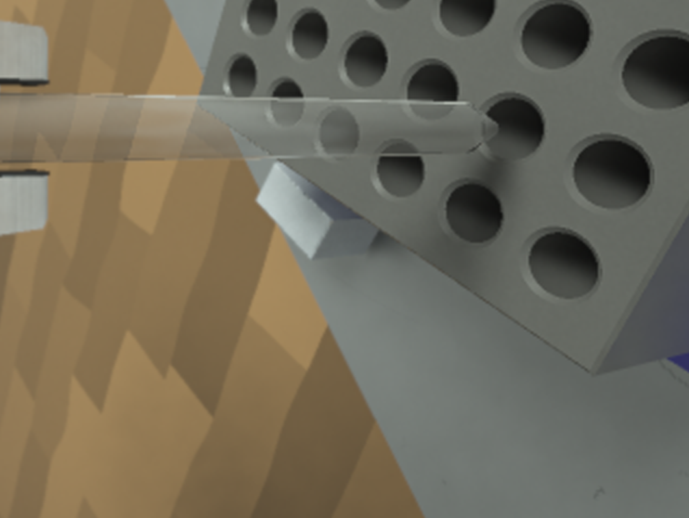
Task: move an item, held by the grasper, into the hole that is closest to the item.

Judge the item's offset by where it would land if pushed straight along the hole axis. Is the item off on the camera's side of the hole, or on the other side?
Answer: the camera's side

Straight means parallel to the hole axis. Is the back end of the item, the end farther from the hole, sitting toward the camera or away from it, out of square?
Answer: Away from it

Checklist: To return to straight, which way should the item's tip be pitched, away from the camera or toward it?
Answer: The tip should be pitched 2° away from the camera.

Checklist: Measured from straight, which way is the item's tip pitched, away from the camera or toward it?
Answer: The tip is pitched 2° toward the camera.
